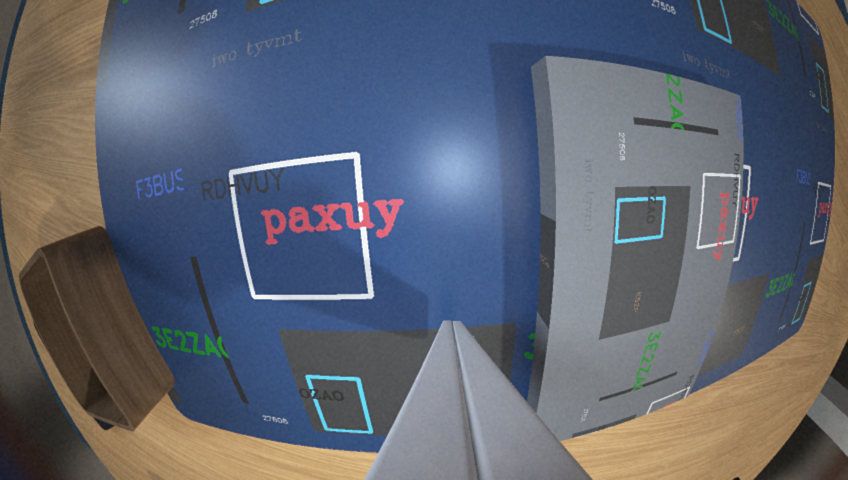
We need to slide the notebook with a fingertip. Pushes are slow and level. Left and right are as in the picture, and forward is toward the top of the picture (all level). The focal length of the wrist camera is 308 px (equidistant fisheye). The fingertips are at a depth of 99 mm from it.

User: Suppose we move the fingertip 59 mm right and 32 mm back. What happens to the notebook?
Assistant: It slides, and turns counterclockwise by about 15° (seen from above).

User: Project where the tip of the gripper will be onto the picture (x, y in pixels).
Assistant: (583, 393)

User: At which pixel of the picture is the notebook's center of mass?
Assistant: (653, 279)

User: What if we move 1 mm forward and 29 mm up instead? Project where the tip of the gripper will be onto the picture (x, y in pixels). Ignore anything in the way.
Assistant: (457, 401)

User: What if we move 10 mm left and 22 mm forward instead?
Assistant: (418, 281)

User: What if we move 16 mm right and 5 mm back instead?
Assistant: (494, 352)
